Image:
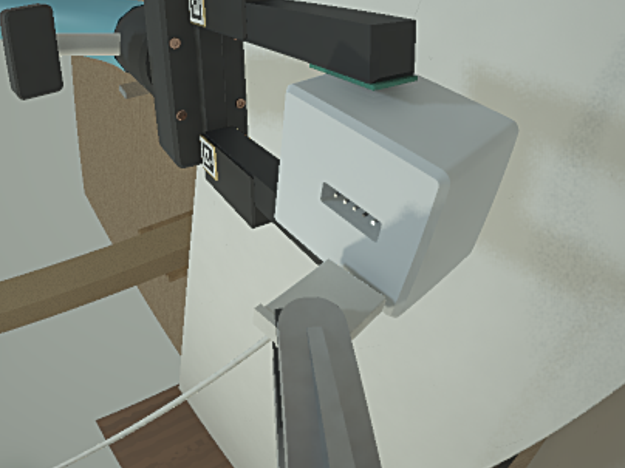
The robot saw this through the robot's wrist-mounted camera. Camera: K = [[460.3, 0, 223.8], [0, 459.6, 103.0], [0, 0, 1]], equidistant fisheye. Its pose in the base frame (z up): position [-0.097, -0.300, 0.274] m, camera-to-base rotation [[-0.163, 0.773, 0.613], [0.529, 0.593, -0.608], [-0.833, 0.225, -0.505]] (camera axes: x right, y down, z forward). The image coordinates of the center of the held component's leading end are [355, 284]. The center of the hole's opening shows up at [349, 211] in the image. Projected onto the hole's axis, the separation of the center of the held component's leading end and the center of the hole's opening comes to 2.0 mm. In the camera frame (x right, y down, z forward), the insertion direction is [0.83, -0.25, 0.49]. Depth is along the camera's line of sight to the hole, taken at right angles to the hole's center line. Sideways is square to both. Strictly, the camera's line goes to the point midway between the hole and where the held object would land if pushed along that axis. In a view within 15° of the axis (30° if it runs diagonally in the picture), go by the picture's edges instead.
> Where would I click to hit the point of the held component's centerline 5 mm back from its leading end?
[342, 296]
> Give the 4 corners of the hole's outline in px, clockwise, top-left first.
[323, 180], [382, 223], [376, 243], [319, 200]
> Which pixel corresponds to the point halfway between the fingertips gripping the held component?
[304, 319]
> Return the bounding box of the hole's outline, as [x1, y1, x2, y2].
[319, 180, 382, 243]
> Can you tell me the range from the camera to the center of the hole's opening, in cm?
10.6 cm
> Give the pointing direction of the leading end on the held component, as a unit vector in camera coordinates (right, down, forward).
[0.77, -0.30, 0.57]
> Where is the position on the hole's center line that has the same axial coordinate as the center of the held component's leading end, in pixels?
[343, 214]
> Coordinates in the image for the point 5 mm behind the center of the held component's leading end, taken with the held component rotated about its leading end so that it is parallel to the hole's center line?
[340, 294]
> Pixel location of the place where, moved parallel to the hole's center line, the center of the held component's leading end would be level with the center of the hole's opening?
[360, 280]
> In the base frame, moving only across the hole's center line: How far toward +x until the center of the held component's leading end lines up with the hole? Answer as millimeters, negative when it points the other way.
-14.1
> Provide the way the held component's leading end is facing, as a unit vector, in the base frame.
[-0.01, -0.12, -0.99]
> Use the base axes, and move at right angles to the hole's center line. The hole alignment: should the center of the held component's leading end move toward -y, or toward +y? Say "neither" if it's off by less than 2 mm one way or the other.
-y
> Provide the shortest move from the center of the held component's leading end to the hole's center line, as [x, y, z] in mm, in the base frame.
[-14.1, -11.9, 0.5]
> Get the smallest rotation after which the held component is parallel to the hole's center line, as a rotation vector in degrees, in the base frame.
[6, 1, 0]
